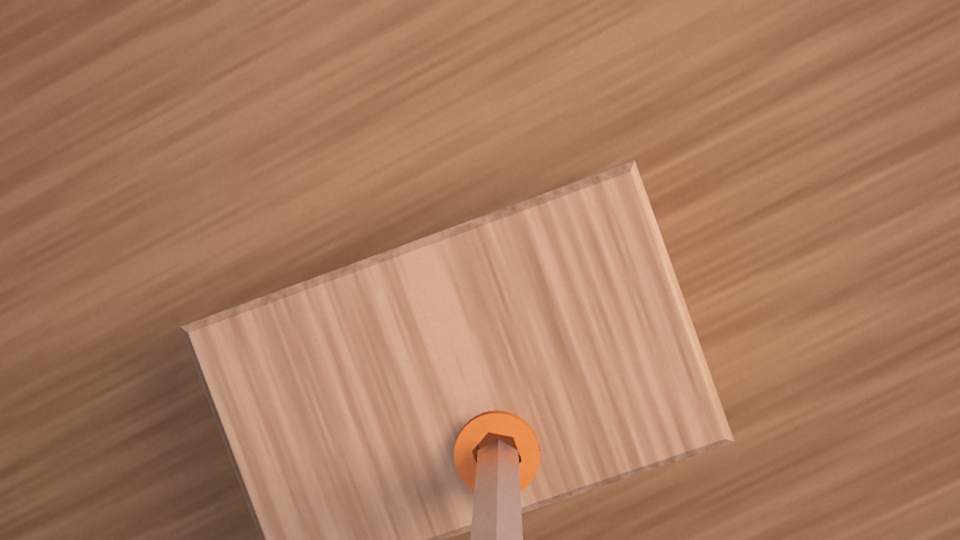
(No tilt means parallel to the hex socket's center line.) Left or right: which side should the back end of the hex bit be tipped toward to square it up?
Left
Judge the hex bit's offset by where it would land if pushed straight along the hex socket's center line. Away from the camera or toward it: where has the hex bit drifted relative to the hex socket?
Away from it
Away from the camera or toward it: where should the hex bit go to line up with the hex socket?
Toward it
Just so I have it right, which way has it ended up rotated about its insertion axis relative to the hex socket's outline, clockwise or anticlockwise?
Clockwise
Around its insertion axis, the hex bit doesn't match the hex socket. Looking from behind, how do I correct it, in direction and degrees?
Counter-clockwise by 20°
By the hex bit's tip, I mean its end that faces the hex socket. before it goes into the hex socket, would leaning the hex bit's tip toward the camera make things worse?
yes
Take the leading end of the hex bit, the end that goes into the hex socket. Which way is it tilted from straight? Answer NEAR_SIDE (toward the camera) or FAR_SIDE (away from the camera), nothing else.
NEAR_SIDE
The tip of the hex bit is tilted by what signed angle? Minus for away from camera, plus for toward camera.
+5°
